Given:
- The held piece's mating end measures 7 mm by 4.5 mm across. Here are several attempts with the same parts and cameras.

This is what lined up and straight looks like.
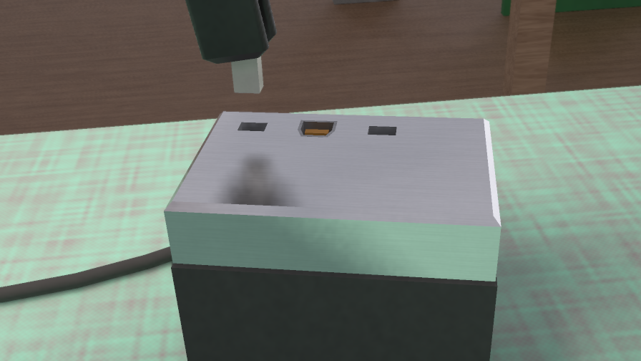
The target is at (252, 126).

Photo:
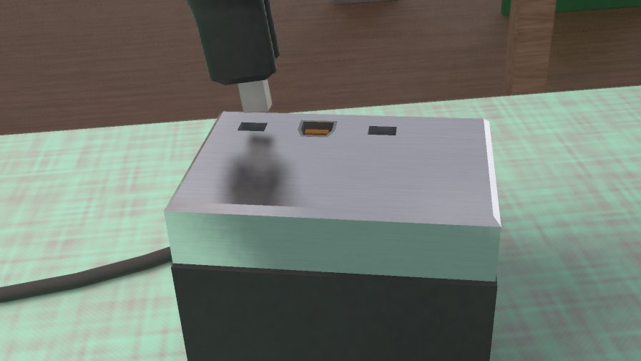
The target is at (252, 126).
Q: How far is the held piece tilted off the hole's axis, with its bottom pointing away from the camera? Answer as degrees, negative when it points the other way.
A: -2
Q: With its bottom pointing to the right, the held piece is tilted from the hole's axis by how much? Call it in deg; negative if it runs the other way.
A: 6
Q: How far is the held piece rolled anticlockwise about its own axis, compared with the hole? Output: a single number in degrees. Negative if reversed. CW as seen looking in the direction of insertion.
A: -1
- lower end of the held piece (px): (258, 109)
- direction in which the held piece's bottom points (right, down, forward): [0.14, 0.86, 0.49]

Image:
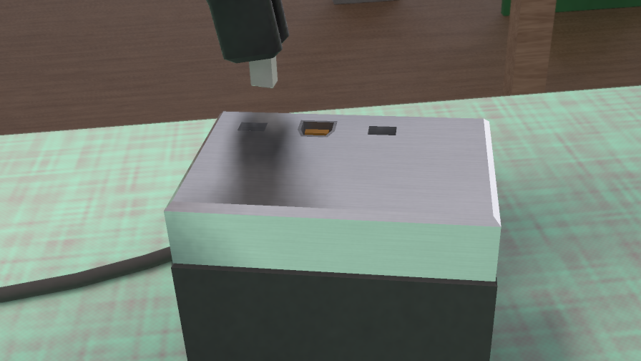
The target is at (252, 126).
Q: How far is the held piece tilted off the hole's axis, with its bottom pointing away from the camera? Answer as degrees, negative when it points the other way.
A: 7
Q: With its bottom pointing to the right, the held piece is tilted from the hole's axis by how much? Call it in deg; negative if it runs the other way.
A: 0
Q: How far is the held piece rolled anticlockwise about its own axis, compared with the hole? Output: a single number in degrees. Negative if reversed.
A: -7
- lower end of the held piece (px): (264, 83)
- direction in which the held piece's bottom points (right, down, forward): [0.02, 0.79, 0.61]

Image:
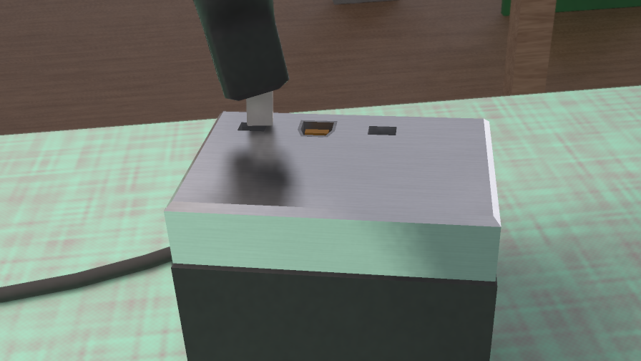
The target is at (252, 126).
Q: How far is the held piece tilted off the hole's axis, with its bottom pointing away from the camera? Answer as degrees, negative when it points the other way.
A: -7
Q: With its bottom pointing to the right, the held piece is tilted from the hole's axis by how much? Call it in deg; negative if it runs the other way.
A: -4
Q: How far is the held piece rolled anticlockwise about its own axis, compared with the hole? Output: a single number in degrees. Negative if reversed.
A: 10
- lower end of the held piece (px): (260, 123)
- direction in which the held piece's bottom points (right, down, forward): [-0.01, 0.92, 0.40]

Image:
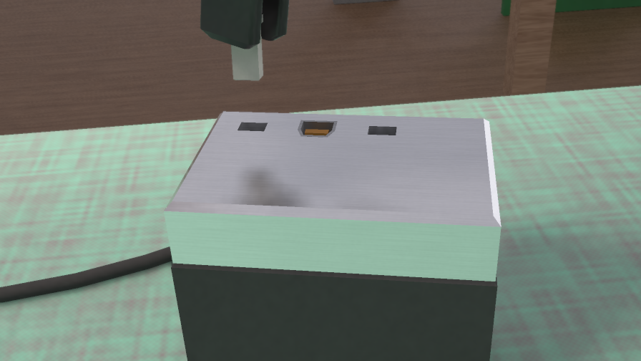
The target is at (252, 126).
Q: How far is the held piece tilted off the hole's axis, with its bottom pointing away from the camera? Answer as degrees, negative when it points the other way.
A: -8
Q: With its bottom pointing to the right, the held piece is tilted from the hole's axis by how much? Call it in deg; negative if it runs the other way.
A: -2
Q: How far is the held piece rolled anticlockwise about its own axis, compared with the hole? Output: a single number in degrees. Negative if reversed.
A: -1
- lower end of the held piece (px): (248, 78)
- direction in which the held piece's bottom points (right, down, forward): [0.02, 0.92, 0.39]

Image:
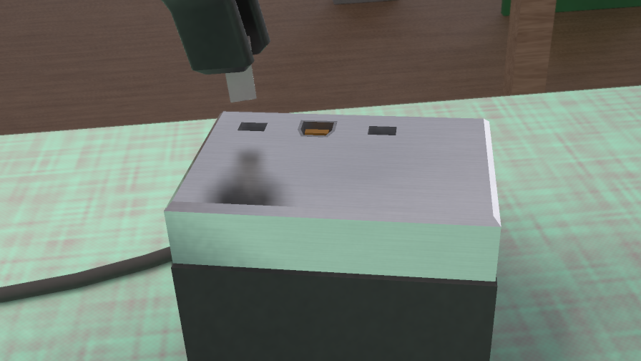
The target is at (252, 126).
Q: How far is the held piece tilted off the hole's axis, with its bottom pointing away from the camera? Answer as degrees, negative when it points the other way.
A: 5
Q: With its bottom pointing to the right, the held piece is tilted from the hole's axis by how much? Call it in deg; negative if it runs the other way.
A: 3
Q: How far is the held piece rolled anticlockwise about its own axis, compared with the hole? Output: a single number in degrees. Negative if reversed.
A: 16
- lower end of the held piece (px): (243, 97)
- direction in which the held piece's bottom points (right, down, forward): [0.09, 0.80, 0.59]

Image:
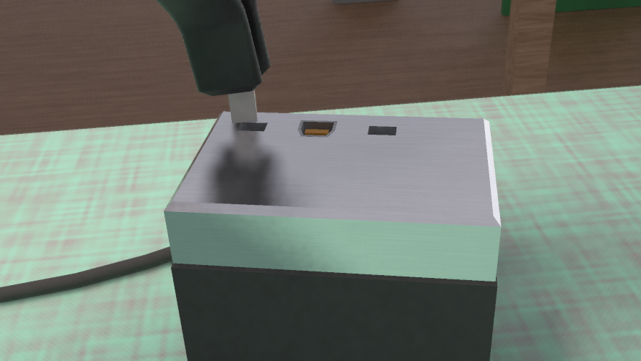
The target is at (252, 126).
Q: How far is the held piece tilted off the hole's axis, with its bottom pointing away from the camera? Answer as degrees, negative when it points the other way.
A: 2
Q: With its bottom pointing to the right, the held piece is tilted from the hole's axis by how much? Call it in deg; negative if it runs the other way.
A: 1
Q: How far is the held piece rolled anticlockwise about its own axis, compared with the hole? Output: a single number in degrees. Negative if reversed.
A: 13
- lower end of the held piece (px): (244, 118)
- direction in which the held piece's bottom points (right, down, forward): [0.06, 0.83, 0.55]

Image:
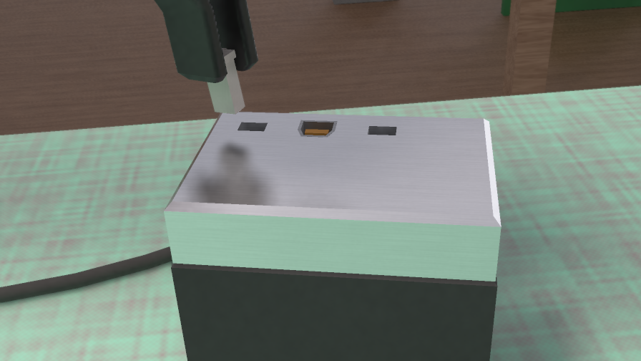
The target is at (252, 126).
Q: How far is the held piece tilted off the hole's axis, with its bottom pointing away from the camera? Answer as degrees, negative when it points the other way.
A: -1
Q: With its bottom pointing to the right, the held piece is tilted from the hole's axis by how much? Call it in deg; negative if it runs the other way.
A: 7
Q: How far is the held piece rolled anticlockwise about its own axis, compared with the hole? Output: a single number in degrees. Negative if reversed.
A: -22
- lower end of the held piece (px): (230, 110)
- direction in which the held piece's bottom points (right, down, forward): [0.16, 0.85, 0.50]
